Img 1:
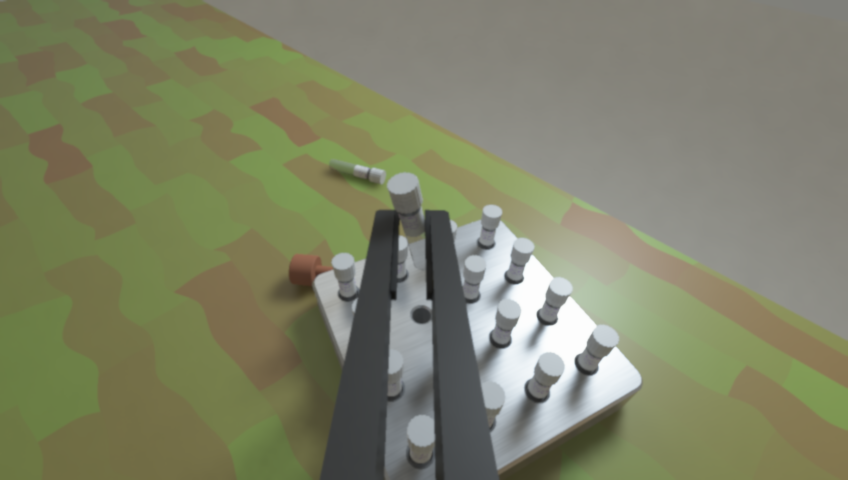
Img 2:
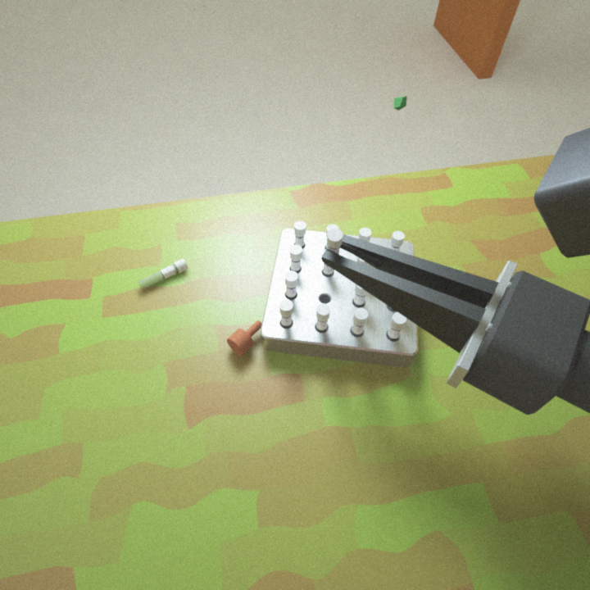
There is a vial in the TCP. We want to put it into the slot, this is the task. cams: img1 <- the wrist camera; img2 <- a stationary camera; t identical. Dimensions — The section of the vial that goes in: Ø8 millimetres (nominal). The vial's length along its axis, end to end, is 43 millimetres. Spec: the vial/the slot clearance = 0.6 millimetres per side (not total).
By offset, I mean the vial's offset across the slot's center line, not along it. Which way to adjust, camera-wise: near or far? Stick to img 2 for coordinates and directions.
Far.

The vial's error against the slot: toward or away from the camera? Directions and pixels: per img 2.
Toward

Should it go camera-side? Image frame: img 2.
No.

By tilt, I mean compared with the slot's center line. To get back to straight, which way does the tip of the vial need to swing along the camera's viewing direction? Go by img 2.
Toward the camera

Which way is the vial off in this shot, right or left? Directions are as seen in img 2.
It's off to the right.

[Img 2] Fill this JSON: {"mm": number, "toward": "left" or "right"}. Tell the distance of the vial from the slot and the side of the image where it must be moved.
{"mm": 2.9, "toward": "left"}

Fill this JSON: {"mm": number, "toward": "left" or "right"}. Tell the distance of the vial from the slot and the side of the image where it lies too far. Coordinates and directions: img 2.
{"mm": 2.9, "toward": "right"}
